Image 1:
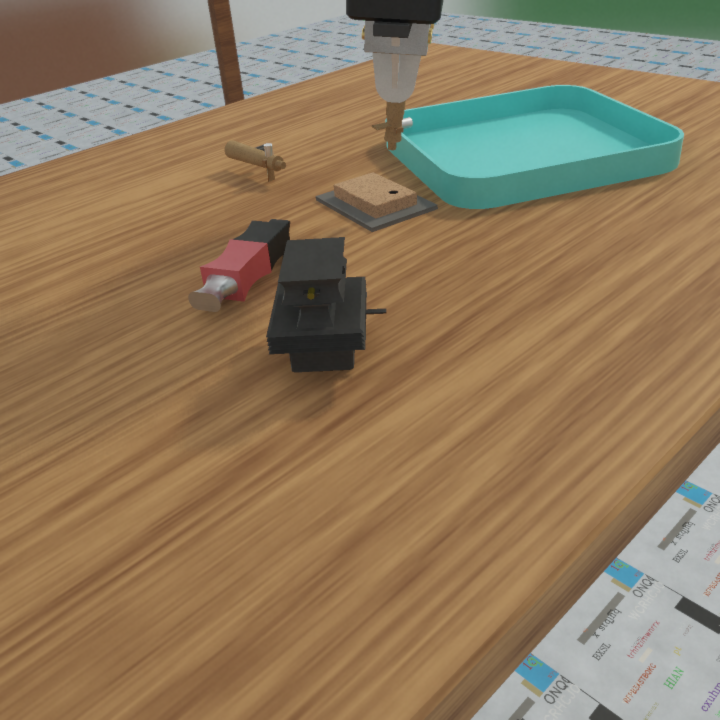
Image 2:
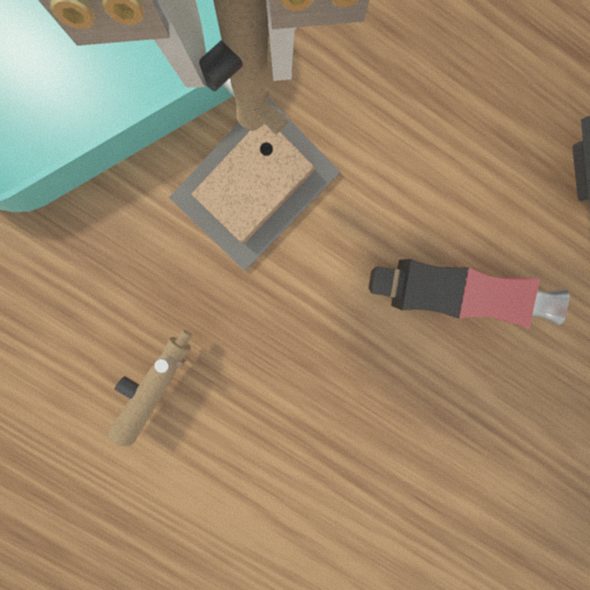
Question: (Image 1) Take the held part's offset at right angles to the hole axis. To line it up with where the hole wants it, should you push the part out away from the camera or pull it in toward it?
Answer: Pull in
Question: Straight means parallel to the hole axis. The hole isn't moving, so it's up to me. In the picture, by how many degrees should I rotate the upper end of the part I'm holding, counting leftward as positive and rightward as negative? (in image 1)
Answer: 7°
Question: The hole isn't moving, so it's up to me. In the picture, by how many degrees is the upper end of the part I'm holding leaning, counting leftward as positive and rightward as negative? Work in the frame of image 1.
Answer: -7°
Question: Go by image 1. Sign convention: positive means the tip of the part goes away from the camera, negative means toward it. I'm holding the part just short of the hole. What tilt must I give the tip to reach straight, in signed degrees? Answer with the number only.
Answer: -5
